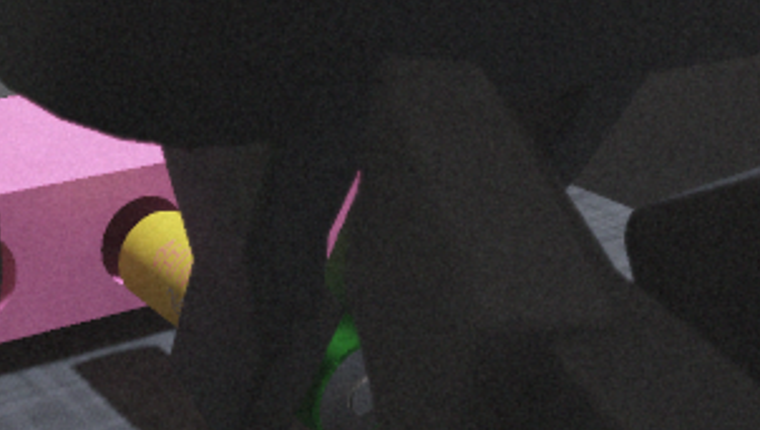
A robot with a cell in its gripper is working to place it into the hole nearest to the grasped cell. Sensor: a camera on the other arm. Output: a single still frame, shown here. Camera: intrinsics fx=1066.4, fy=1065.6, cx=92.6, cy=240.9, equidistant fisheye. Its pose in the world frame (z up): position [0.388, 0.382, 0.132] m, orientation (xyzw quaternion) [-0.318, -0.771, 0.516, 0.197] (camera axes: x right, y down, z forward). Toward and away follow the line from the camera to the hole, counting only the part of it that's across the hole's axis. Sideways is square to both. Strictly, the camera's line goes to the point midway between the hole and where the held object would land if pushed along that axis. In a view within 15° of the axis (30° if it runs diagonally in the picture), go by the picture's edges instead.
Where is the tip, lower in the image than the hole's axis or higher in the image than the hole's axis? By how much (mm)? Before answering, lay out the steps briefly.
Tip at [159, 254], hole at [143, 241]
Gap along the axis ≈ 7.4 mm
Pushed straight in, it lands at [142, 243]
Its miss has a component of 2.3 px down in the image
Scale that way ≈ 4.36 px/mm
Offset = 2.3 / 4.36 = 0.5 mm
Final answer: lower, 0.5 mm
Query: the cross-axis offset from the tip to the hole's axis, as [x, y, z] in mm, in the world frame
[-0.3, 0.1, 0.4]
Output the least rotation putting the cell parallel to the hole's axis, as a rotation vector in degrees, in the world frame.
[0, 0, 0]
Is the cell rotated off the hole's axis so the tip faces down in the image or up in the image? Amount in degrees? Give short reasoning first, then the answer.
Tip at [159, 254]
50 mm back along its center line: [293, 346]
If it were straight, that would be at [293, 346]
The difference has a component of 0.0 px up in the image
At about 5.33 px/mm, that's 0.0 / 5.33 = 0.0 mm
Its back end leans asin(0.0 / 50) = 0° that way
Final answer: 0°
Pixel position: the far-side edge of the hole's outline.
[174, 262]
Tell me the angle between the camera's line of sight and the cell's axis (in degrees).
38°
